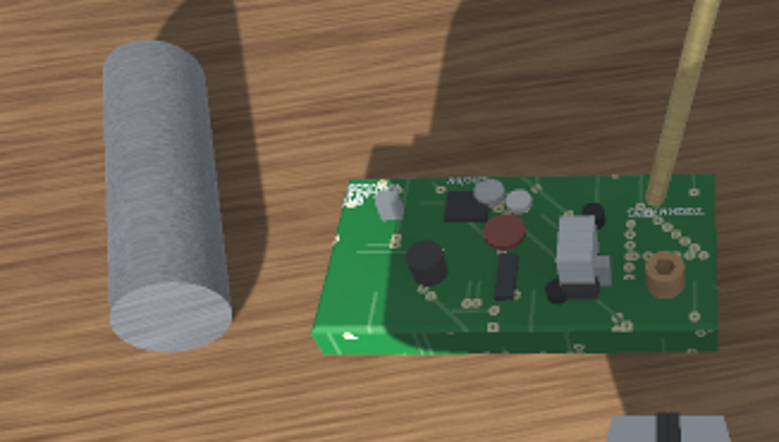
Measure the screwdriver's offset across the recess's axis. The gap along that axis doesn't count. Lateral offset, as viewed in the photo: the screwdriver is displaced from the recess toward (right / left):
Left
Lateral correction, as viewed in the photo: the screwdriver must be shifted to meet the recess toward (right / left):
Right
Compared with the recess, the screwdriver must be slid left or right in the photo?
Right
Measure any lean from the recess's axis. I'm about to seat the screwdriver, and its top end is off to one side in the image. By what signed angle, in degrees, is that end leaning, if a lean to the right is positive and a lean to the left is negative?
13°
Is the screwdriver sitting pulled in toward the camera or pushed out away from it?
Pushed out away from the camera, 6.5 mm.
